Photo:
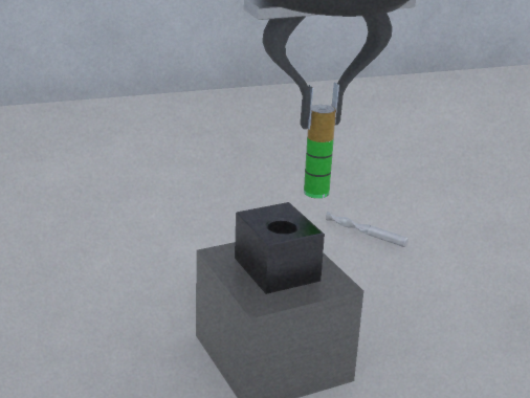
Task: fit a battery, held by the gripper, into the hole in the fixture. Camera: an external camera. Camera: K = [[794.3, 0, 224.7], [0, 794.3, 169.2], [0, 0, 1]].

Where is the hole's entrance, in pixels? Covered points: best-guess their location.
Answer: (282, 225)
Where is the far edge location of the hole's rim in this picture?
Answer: (283, 219)
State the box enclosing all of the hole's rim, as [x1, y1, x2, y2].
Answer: [267, 218, 297, 233]
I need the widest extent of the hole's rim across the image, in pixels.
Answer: 30 px
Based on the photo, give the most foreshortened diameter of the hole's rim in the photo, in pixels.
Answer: 14 px
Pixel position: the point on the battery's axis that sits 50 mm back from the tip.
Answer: (322, 108)
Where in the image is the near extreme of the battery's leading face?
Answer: (316, 198)
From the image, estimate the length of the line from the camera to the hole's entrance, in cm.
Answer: 42.4 cm
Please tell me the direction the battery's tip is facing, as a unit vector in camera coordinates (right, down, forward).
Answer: [-0.02, 0.91, 0.42]
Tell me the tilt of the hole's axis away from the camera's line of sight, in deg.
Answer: 62°
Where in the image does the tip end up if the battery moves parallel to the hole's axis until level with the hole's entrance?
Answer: (315, 205)
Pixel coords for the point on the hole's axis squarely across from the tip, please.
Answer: (283, 213)
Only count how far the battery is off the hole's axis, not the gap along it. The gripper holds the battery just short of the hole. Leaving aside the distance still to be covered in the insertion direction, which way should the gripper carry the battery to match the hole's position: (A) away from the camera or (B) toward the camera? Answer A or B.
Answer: B
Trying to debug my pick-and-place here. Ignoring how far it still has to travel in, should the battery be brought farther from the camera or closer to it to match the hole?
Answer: Closer
